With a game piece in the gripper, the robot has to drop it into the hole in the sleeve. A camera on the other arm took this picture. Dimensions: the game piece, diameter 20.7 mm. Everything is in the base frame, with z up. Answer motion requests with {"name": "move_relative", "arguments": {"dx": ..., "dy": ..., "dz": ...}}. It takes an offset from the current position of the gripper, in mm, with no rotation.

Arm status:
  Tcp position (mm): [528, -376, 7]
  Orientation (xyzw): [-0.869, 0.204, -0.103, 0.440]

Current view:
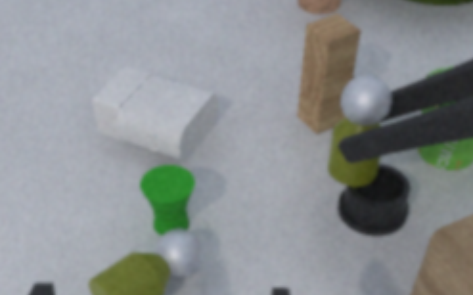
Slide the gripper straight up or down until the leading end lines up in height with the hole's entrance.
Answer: {"name": "move_relative", "arguments": {"dx": 0, "dy": 0, "dz": 0}}
